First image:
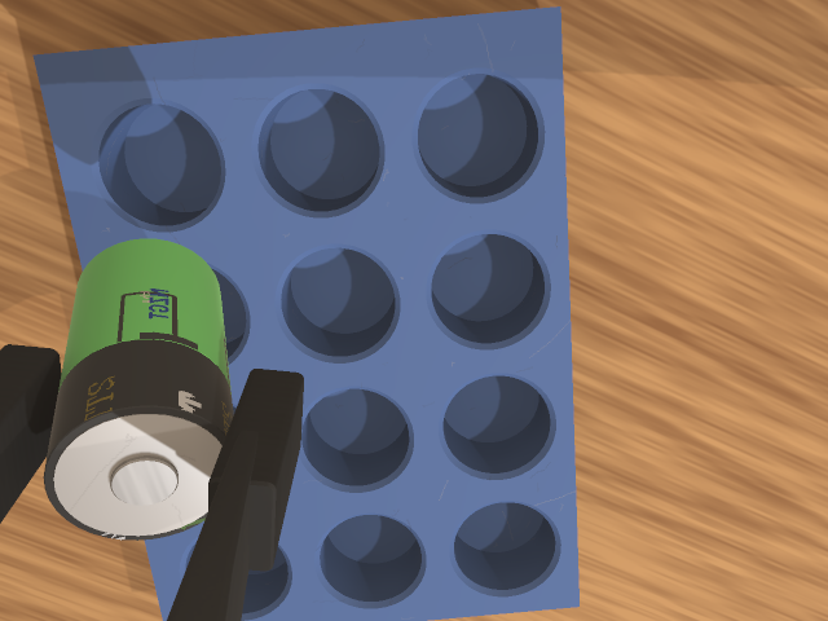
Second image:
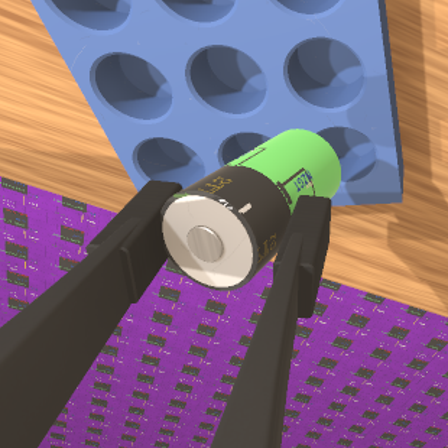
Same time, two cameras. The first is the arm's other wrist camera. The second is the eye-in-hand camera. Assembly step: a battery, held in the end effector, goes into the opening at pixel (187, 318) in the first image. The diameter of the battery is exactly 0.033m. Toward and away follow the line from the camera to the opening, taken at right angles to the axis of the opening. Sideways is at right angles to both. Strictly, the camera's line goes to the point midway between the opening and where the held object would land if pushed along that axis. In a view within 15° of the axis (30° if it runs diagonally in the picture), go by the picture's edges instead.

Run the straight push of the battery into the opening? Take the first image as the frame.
Not yet. Tilt the battery's back end 14° to the left and 16° toward the top of the picture, pivoting on its tip. Move the battery 3.9 mm to the left and 19.2 mm toward the bottom of the picture. Then push it straight in.
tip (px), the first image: (150, 298)
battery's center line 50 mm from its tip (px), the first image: (146, 437)
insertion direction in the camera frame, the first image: [-0.03, -0.30, 0.95]
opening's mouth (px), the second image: (325, 77)
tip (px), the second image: (303, 167)
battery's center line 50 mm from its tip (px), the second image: (229, 225)
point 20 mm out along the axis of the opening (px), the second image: (317, 99)
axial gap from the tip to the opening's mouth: 42.0 mm
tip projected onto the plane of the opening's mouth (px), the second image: (321, 113)
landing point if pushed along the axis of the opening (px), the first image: (194, 256)

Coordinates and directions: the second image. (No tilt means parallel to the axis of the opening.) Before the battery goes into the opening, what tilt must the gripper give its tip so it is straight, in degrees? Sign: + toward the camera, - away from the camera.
+10°

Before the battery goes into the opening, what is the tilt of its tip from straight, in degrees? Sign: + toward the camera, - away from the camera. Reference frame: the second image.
-10°
